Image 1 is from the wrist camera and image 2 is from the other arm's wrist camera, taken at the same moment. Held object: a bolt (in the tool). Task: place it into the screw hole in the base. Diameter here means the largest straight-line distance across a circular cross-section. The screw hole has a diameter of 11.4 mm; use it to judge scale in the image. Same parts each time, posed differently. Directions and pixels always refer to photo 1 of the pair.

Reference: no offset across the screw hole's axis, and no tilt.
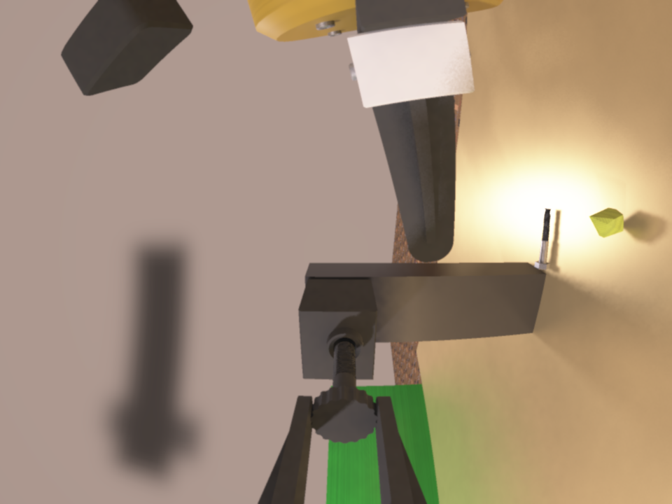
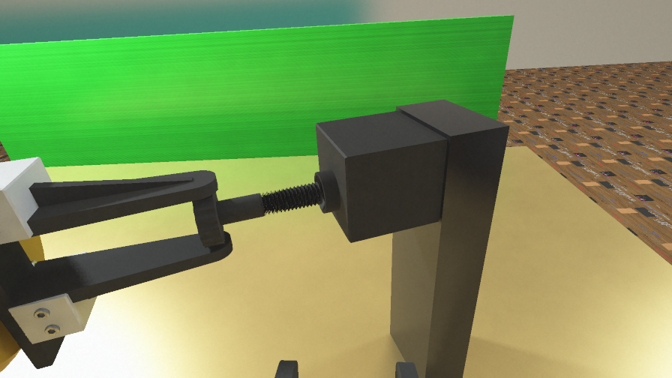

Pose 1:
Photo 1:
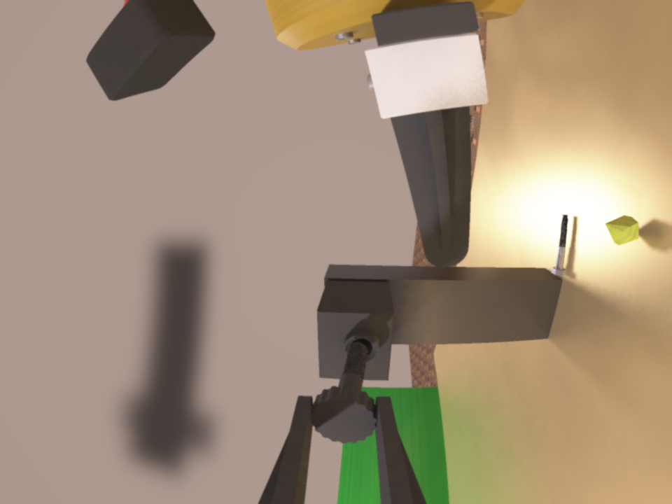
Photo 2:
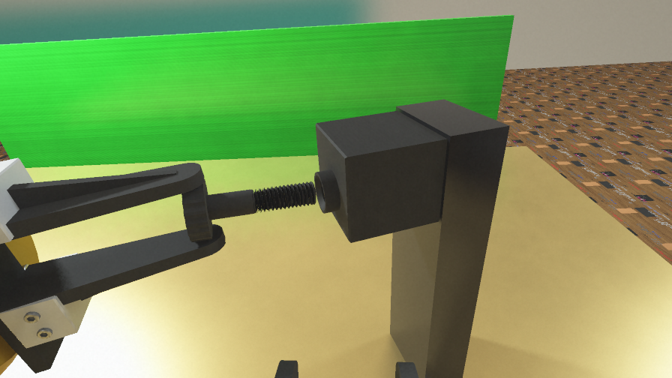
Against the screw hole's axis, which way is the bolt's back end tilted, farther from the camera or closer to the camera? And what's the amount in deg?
0 degrees

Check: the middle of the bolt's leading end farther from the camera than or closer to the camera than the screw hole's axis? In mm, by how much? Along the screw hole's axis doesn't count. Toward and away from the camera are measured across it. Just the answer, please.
closer, 2 mm

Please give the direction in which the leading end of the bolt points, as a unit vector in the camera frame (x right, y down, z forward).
[0.16, -0.27, 0.95]

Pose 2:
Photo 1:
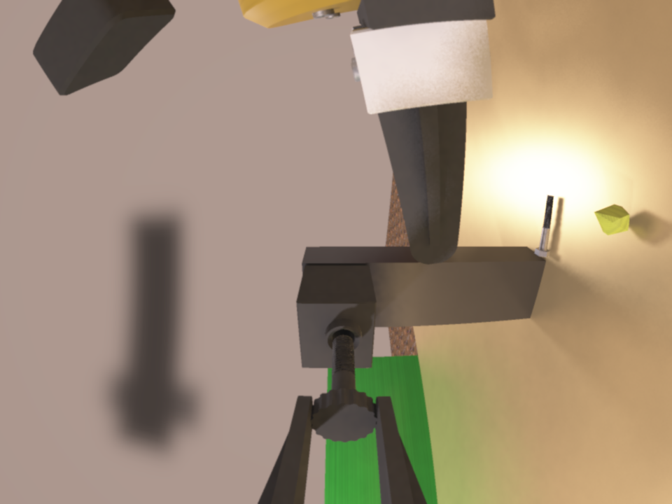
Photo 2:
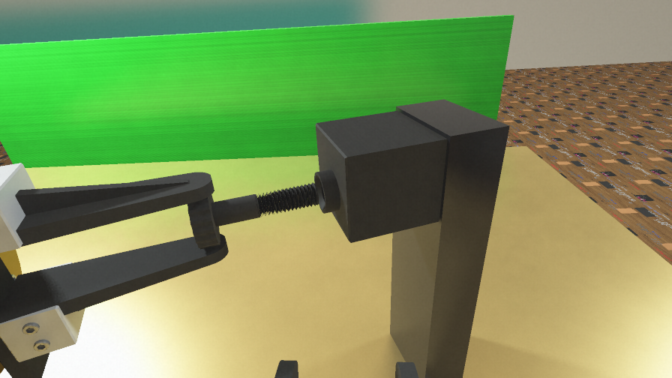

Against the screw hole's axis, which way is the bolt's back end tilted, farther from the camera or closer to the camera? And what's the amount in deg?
0 degrees

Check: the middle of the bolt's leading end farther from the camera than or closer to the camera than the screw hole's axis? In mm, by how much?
0 mm

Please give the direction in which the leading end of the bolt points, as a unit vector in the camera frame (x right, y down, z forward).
[0.01, -0.37, 0.93]

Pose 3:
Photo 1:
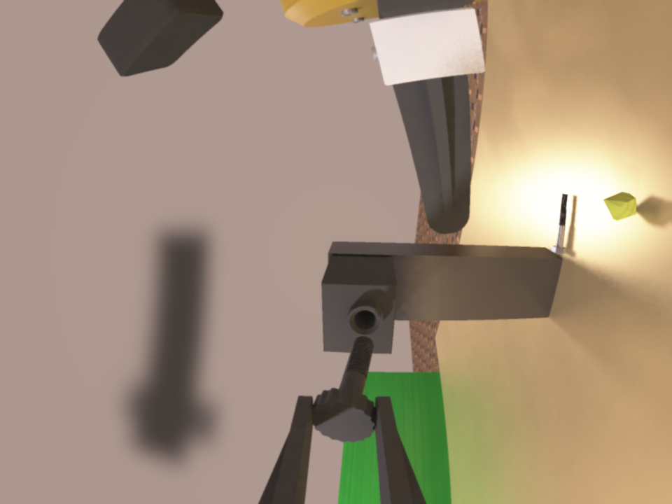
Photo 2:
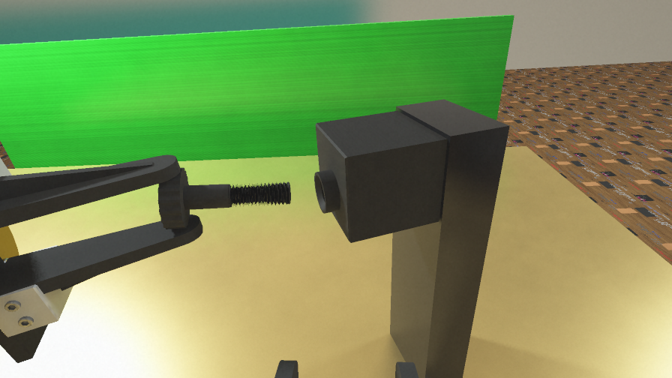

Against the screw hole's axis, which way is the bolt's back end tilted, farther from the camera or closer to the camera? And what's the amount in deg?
farther, 4 degrees

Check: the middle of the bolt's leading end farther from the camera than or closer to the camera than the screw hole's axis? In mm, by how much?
farther, 5 mm

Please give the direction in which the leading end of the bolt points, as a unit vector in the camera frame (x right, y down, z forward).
[0.23, -0.36, 0.90]

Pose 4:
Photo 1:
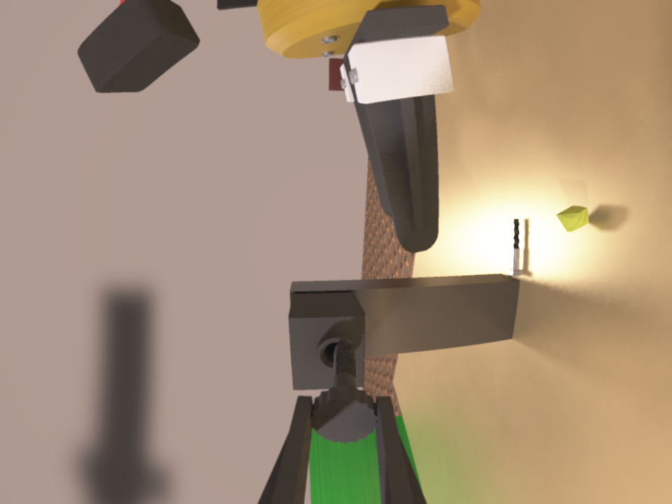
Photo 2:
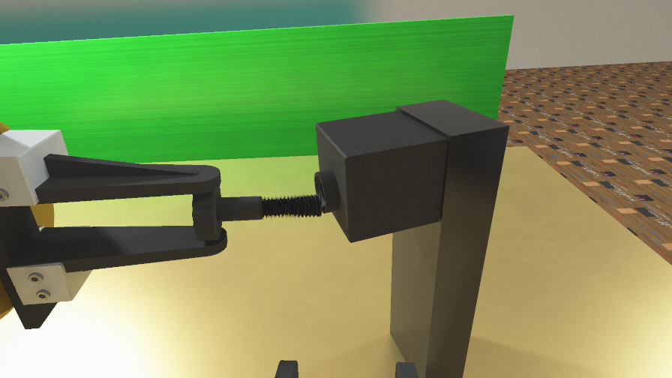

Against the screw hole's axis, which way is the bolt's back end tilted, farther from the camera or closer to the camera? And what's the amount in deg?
farther, 7 degrees

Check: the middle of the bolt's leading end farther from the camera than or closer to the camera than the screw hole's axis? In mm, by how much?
closer, 2 mm

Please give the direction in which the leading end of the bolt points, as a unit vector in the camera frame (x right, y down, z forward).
[0.03, -0.28, 0.96]
